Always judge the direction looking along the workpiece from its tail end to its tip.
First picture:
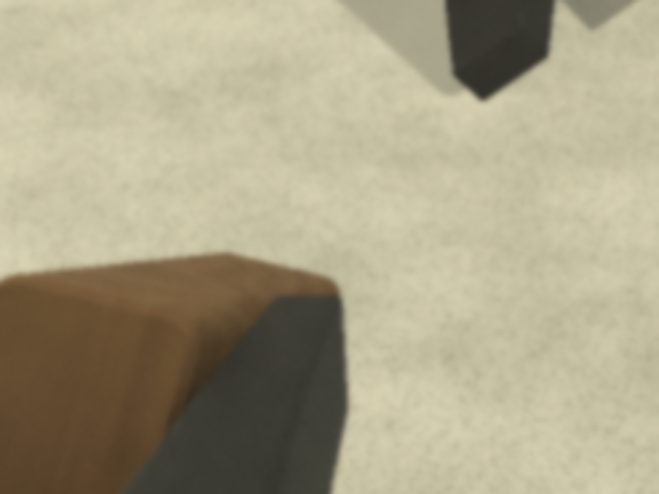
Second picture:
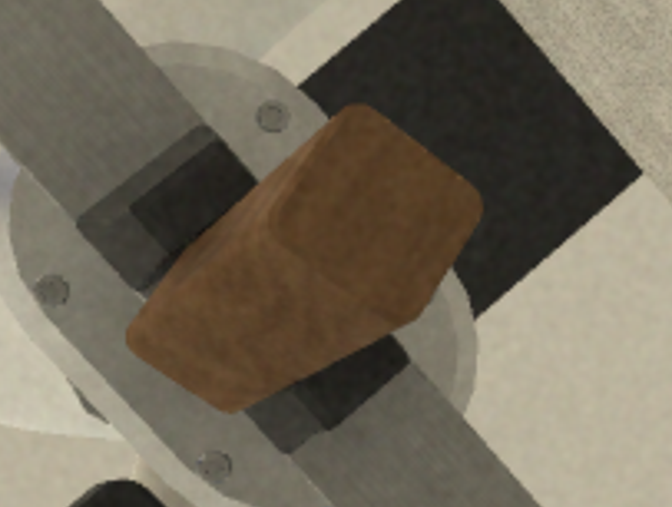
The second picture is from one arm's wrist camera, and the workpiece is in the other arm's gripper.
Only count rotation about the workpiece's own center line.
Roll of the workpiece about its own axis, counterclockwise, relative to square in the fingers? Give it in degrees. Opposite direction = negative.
-14

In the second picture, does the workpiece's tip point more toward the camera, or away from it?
Toward
